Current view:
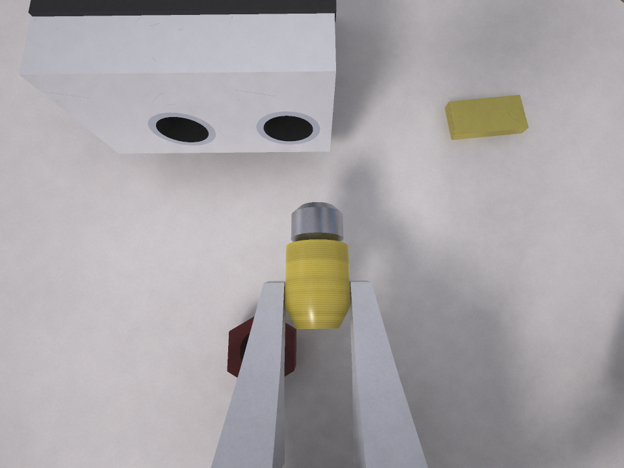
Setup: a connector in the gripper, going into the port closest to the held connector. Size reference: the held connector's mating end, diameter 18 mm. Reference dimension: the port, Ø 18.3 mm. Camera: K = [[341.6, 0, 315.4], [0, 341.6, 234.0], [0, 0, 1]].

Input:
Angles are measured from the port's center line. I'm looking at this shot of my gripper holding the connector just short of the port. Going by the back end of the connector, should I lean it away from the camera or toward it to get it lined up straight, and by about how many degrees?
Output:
Away from the camera, 3°

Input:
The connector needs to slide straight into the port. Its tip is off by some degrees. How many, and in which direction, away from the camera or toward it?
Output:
3 degrees, away from the camera.

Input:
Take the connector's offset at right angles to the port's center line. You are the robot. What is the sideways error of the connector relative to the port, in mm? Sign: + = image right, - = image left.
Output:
+10 mm
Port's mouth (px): (288, 129)
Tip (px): (317, 208)
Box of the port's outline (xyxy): [263, 115, 312, 141]
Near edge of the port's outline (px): (287, 115)
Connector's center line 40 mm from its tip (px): (317, 326)
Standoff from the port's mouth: 31 mm
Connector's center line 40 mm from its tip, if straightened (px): (318, 326)
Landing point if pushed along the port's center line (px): (316, 129)
